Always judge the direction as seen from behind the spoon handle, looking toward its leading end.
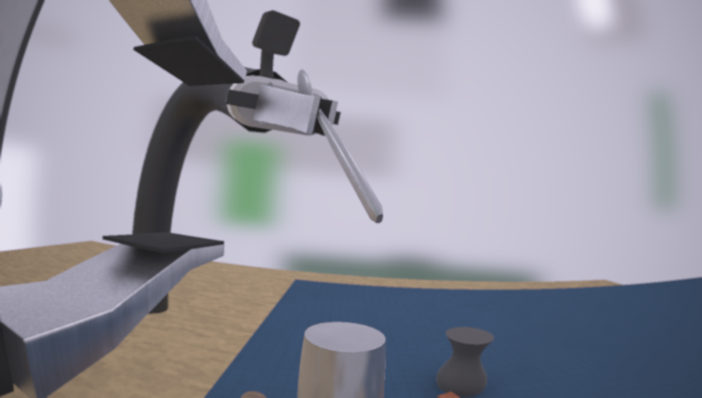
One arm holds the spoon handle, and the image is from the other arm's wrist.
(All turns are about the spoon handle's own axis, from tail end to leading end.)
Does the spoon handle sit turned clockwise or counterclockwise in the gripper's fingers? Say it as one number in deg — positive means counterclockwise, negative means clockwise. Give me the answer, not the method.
-20
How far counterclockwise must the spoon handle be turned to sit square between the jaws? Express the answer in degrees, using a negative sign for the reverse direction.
+20
